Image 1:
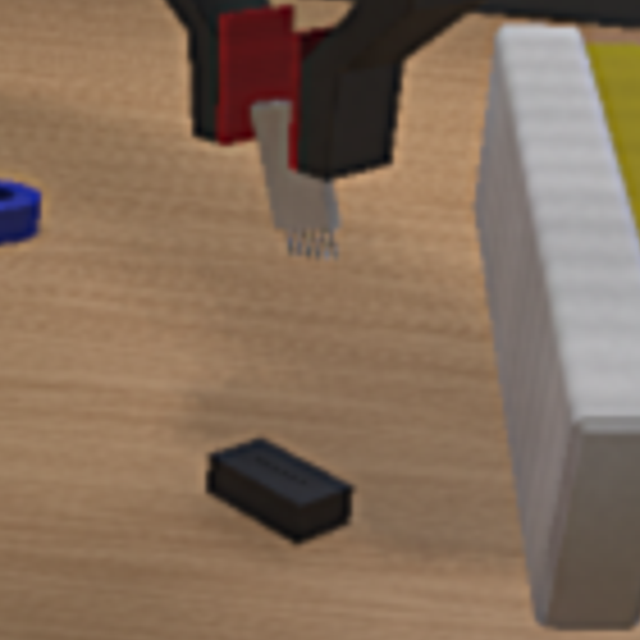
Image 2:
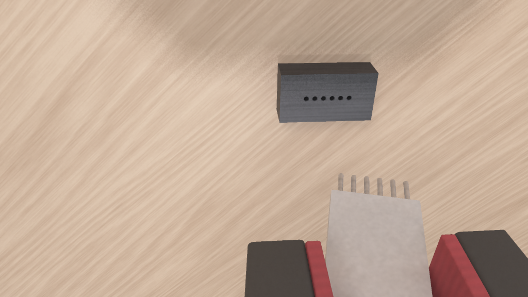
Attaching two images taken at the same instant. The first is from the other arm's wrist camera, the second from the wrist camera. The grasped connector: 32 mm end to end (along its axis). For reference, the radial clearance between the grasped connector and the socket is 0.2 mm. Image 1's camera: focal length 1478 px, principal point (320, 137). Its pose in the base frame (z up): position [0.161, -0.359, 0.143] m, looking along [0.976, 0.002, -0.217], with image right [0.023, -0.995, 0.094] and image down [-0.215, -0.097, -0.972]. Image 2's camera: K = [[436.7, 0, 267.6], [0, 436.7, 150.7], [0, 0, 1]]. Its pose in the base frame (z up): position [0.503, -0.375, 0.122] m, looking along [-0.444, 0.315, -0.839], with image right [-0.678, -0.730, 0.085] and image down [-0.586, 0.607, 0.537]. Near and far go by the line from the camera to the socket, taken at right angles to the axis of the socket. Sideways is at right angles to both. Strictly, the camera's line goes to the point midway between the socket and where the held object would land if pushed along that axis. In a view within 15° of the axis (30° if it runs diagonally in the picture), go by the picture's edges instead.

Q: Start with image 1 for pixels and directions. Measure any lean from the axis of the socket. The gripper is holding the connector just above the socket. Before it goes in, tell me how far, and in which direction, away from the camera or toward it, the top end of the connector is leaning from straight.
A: 3 degrees, away from the camera
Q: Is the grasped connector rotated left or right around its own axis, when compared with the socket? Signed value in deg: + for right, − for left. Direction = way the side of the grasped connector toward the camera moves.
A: 0
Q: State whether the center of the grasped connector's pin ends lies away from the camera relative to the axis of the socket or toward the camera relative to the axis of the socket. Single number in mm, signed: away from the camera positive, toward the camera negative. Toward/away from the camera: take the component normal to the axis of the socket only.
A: +3.3
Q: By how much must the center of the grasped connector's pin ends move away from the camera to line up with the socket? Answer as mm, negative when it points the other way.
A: -3.3
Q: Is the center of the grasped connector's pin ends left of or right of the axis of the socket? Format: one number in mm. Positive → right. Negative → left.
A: +2.6
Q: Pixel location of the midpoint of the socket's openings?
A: (280, 469)
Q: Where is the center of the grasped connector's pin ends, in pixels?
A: (313, 256)
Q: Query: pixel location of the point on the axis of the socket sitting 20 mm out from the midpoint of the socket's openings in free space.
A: (288, 378)
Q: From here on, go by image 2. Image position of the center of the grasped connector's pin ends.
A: (373, 178)
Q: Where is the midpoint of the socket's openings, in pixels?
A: (327, 98)
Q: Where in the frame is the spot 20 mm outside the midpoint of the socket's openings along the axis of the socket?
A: (343, 133)
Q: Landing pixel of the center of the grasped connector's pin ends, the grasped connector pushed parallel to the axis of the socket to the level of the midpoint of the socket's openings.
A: (327, 85)
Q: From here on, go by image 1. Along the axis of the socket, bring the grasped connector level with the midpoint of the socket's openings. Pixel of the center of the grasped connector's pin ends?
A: (293, 463)
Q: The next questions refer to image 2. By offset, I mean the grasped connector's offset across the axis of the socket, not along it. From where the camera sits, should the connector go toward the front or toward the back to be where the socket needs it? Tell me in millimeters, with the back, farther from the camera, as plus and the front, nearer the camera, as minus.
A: +3.9 mm
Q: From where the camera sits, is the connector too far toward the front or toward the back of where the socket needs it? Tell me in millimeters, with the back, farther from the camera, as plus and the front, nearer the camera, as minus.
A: -3.9 mm
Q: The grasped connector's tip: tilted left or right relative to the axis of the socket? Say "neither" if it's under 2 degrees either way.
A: right
